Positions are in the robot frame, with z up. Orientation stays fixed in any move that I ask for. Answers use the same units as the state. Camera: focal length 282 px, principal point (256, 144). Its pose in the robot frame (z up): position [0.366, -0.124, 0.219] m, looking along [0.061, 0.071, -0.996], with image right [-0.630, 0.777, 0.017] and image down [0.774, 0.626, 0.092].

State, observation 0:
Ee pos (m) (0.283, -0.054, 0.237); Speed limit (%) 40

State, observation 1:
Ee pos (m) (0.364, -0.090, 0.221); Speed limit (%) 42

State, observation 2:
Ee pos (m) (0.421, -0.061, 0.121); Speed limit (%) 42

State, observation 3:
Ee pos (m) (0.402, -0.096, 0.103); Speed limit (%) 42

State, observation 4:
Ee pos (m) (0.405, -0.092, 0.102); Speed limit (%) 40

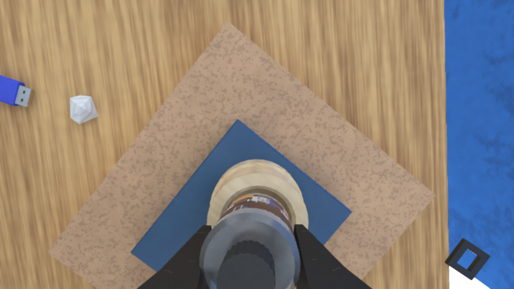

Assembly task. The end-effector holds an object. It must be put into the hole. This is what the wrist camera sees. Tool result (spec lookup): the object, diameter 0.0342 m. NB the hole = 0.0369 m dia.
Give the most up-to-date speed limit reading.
40%
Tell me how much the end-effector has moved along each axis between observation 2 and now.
(-0.016, -0.031, -0.019)
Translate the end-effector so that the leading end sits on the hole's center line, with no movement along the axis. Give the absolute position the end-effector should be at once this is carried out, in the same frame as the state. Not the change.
(0.405, -0.091, 0.102)
